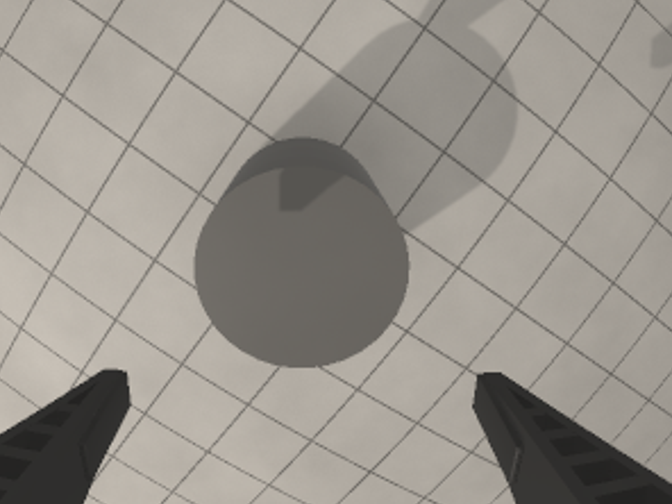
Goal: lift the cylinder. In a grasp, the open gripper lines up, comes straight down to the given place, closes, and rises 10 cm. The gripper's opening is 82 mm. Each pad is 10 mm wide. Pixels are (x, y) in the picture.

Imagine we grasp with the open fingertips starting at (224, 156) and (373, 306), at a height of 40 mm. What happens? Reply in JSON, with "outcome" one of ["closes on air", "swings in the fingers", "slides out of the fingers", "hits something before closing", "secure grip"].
{"outcome": "secure grip"}
